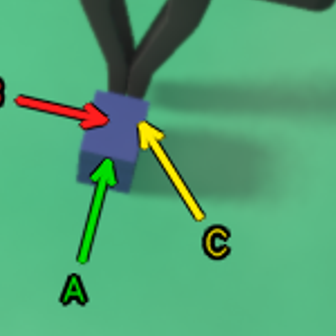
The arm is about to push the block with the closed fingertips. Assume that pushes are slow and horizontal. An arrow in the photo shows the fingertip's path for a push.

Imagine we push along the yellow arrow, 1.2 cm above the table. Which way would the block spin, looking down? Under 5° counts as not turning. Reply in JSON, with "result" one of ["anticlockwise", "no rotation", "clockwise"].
{"result": "anticlockwise"}
